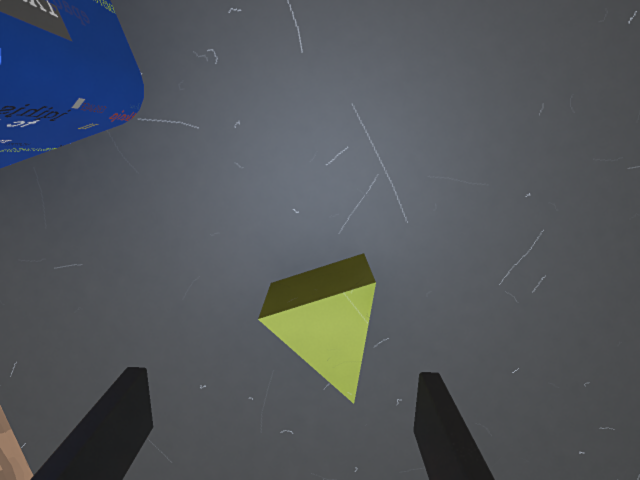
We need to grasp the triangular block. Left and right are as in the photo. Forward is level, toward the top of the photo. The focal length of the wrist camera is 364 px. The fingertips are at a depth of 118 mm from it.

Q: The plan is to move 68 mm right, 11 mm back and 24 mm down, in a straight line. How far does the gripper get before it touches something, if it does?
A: About 57 mm

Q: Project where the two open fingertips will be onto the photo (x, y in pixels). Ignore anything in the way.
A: (355, 379) and (569, 383)
